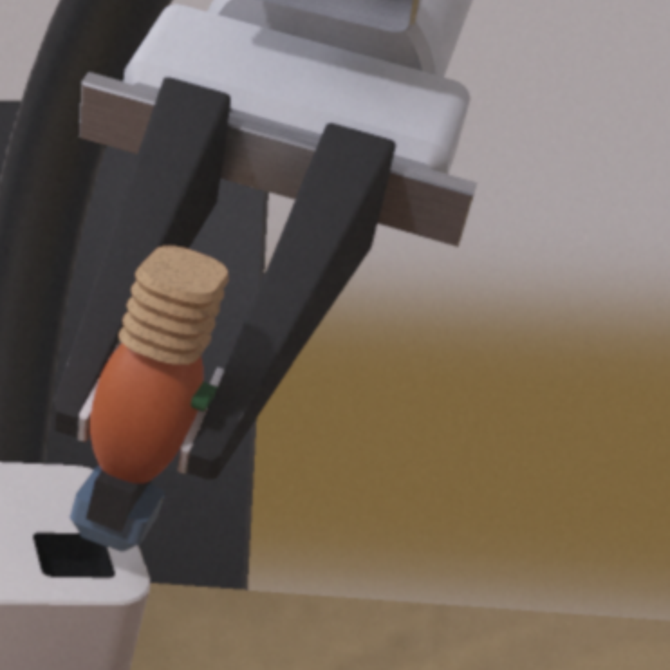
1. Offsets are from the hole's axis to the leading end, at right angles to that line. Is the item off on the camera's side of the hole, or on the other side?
the camera's side
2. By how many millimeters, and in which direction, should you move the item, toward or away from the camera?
2 mm away from the camera
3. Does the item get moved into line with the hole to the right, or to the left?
left
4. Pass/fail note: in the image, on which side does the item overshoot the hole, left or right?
Right
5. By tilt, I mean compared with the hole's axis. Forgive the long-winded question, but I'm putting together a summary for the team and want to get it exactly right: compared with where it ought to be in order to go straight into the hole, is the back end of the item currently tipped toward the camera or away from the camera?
Away
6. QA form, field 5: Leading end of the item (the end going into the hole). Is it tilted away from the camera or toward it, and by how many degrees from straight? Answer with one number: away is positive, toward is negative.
-2°
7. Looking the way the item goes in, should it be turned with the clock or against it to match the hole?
Against it
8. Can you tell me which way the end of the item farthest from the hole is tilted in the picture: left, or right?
Right
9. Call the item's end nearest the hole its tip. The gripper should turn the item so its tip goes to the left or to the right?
So the tip goes to the right.
